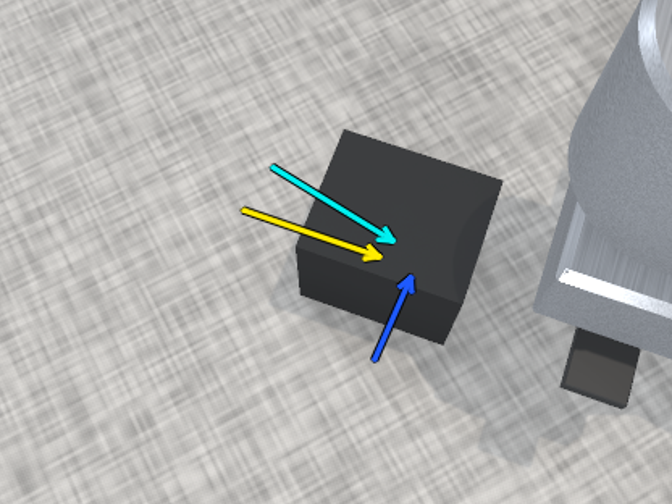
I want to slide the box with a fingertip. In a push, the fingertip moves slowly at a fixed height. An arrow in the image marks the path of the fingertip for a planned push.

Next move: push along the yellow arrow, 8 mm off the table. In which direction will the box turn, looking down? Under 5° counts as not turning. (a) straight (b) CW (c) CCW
a
